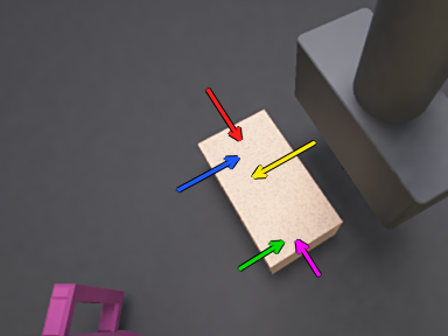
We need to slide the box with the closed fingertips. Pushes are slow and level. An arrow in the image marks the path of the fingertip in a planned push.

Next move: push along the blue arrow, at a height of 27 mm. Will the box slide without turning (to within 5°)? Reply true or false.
false
